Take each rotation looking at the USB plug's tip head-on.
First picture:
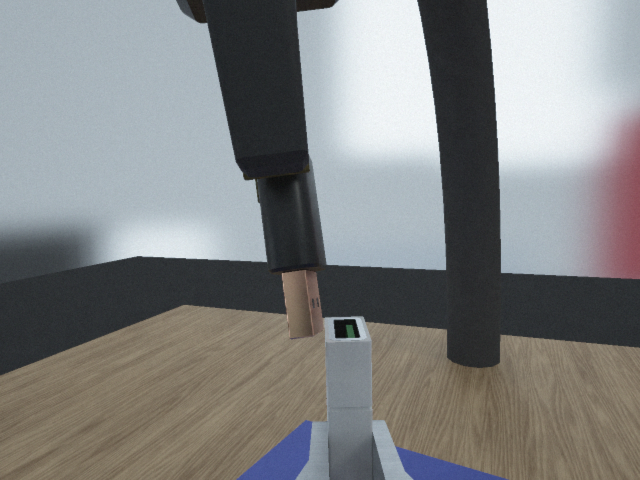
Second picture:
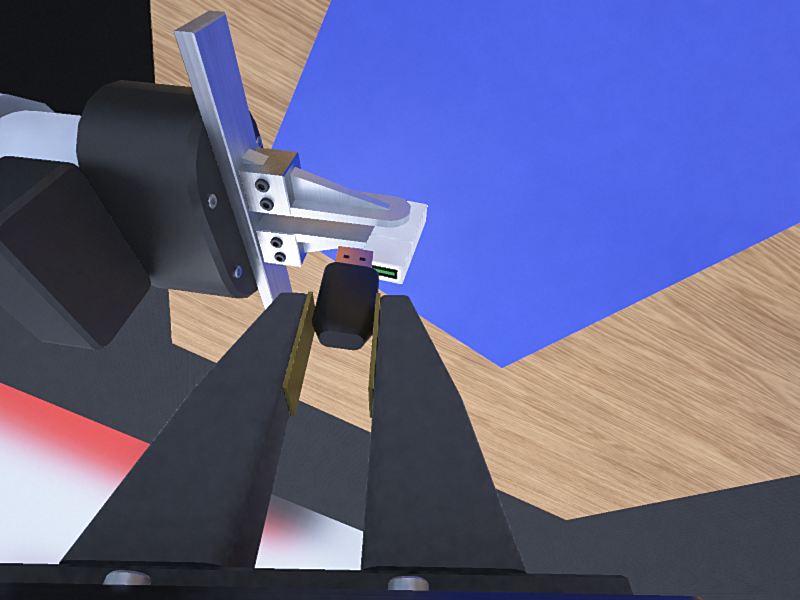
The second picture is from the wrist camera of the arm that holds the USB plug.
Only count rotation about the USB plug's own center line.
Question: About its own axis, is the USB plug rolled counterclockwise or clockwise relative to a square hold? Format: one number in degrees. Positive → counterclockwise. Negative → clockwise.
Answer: 9
